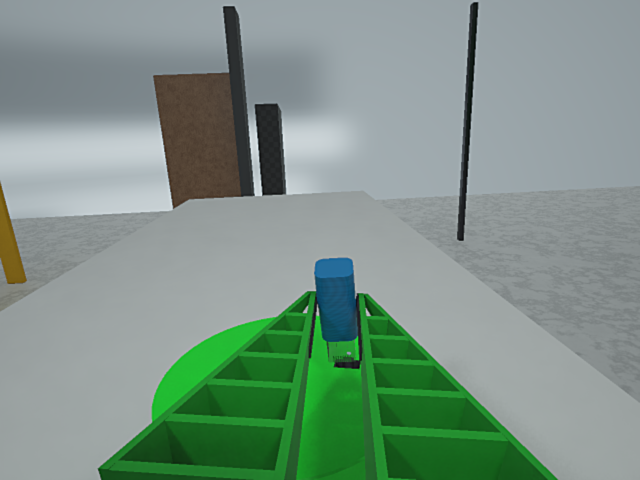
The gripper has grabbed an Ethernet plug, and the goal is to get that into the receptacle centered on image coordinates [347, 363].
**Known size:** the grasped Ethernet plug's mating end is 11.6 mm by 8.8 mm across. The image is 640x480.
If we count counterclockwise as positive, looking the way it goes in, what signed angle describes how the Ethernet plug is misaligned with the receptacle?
6.8°

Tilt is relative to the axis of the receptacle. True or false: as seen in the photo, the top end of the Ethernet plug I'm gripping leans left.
True

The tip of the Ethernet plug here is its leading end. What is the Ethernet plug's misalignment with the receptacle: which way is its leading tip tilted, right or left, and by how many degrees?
Right, 2.6 degrees

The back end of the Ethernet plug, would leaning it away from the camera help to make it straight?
Yes

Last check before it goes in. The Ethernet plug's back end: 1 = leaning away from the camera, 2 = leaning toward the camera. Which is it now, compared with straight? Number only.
2

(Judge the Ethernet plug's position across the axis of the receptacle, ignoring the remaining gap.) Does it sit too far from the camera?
No.

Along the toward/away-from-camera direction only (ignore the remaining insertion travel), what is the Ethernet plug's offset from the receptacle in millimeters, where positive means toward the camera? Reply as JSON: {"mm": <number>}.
{"mm": 11.3}

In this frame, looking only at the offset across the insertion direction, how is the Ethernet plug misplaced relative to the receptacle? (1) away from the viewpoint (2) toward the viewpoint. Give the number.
2

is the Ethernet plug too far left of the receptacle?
yes
